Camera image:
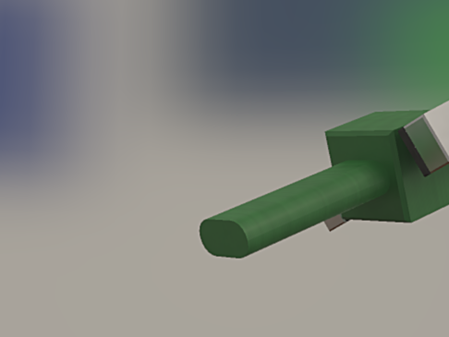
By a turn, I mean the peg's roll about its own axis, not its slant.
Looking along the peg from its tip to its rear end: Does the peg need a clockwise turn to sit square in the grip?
no
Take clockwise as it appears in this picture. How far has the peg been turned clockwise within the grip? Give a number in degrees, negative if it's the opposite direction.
23
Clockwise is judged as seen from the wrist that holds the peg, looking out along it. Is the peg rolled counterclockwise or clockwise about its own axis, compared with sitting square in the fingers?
counterclockwise
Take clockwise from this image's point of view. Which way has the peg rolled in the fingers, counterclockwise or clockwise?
clockwise
